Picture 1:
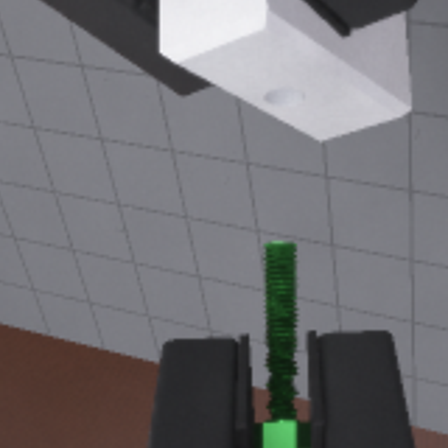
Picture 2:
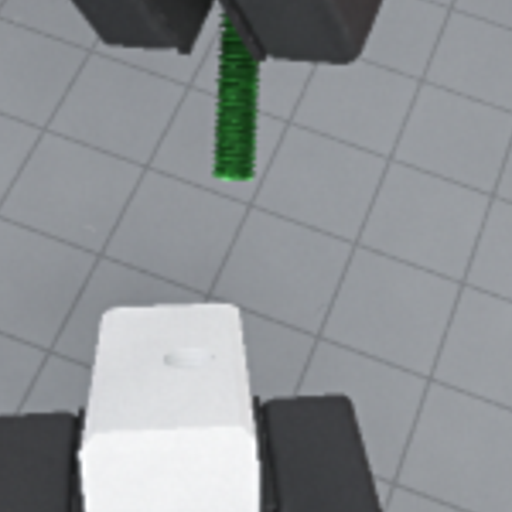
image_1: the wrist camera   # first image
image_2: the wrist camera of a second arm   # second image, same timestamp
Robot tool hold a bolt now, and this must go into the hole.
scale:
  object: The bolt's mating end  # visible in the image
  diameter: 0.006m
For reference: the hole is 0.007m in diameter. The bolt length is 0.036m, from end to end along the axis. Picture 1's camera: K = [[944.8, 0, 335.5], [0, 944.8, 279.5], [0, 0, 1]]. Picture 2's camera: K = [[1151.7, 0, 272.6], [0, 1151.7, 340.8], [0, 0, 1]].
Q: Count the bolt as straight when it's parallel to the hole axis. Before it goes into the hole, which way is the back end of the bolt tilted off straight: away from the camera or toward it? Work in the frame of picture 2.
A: The back end is tilted 4.0° away from the camera.
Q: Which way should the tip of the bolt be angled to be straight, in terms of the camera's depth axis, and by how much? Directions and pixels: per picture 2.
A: Away from the camera, 4.0°
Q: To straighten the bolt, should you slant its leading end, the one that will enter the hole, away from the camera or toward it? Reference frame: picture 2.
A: away
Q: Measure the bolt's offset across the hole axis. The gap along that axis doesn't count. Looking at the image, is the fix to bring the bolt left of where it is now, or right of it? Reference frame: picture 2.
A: The fix is to bring it left.
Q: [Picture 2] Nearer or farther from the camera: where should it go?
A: nearer
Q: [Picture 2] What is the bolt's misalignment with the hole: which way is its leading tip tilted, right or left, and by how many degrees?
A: Left, 4.8 degrees
